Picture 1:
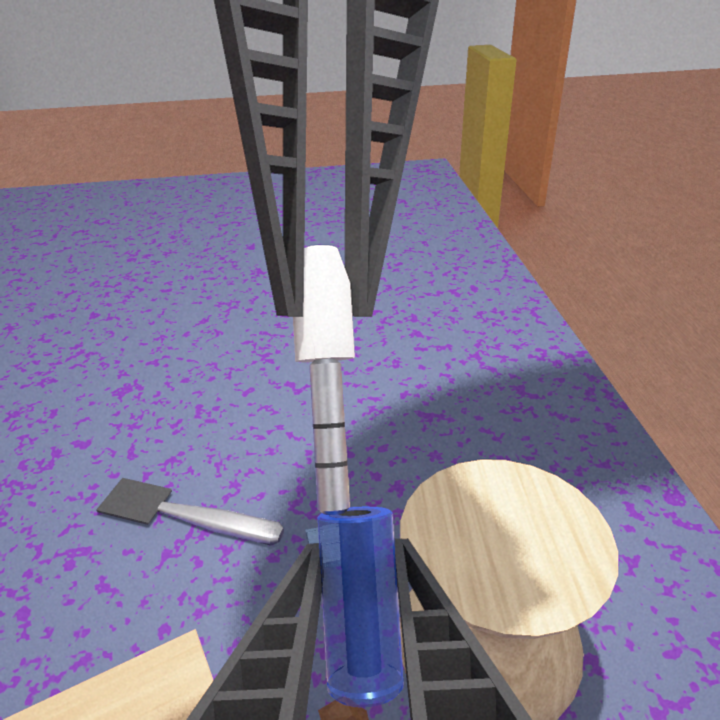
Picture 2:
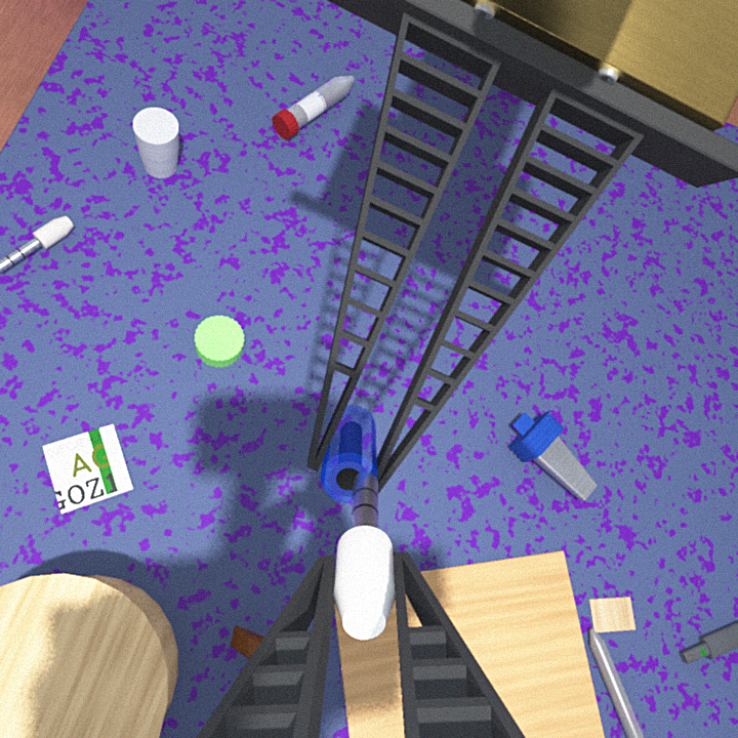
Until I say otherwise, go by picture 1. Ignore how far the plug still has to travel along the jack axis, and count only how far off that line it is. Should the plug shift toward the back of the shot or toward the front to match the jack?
Toward the back
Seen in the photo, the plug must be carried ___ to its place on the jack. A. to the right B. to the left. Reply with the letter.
A
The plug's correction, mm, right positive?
4.0 mm
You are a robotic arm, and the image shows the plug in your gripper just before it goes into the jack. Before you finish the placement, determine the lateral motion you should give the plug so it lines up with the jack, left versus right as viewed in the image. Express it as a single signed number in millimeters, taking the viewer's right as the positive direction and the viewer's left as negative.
+4.0 mm
